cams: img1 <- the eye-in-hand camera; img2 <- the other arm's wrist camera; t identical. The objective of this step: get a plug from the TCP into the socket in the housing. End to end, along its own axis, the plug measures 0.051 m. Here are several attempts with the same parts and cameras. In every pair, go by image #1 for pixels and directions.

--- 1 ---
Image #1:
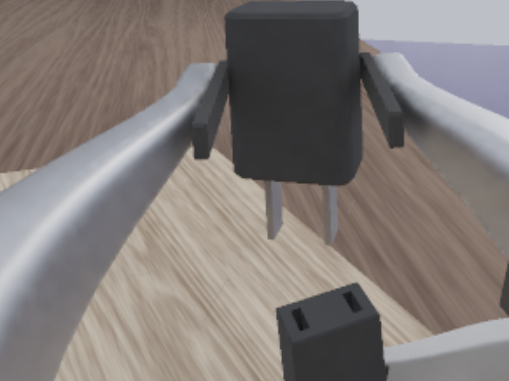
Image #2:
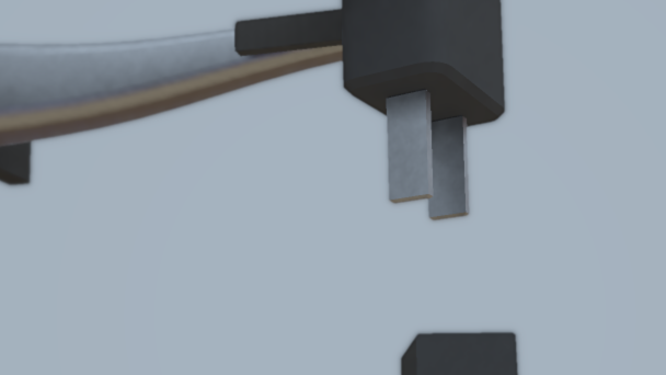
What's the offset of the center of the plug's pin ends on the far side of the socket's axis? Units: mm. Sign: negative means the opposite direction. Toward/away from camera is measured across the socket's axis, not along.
-3.0
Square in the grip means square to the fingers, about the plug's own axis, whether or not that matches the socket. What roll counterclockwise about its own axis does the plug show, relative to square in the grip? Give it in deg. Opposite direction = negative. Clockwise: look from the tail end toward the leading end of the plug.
-17
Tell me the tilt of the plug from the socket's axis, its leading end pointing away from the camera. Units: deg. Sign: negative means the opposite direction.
-1

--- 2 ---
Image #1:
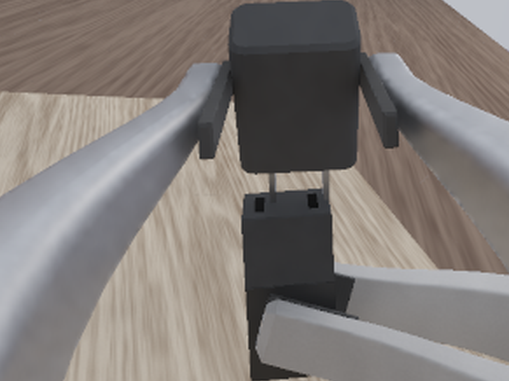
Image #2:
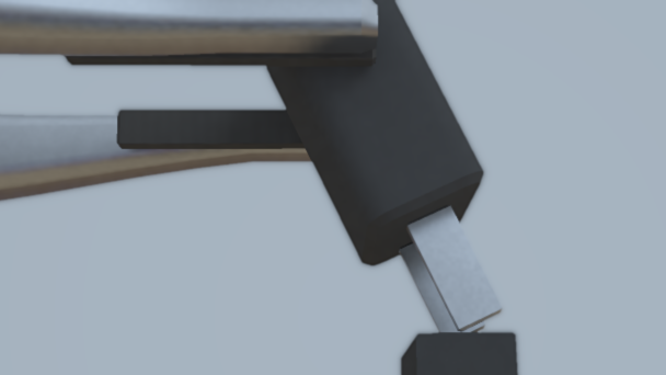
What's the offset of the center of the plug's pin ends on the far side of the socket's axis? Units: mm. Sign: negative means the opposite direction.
2.3
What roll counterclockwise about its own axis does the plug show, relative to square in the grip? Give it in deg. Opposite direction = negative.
0
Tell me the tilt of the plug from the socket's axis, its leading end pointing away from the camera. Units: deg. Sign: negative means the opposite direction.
25
